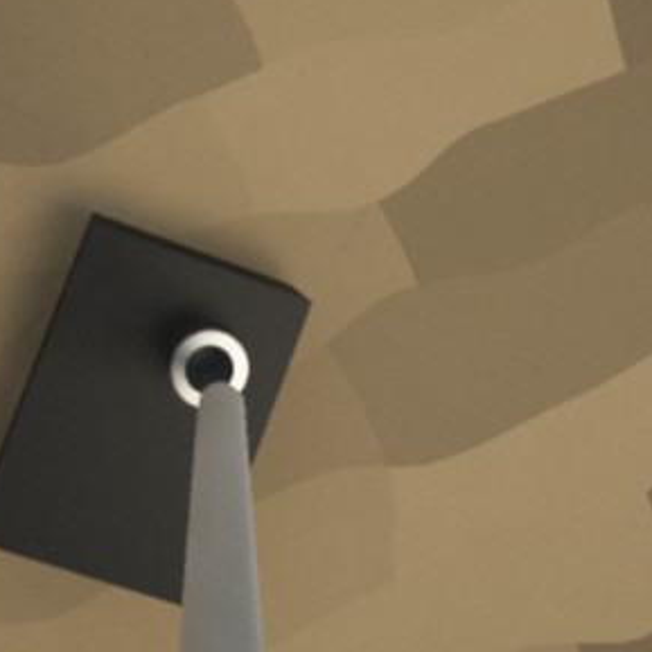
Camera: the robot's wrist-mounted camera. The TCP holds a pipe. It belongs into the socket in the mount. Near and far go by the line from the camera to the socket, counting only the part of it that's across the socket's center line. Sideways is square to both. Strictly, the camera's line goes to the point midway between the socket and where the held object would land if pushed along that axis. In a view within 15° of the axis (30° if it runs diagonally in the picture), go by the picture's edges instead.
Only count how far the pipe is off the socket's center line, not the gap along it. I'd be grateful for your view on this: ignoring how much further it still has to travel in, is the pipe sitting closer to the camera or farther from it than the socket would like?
farther
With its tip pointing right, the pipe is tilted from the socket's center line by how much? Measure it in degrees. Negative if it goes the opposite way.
+8
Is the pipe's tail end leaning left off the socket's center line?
Yes
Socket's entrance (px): (209, 369)
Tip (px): (221, 405)
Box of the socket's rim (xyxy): [184, 344, 234, 395]
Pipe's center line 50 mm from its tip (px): (221, 528)
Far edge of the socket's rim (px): (220, 392)
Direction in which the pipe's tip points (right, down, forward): [0.00, 0.00, 1.00]
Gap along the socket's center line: 12.3 mm
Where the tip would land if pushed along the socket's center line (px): (212, 385)
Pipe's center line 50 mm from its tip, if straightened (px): (276, 523)
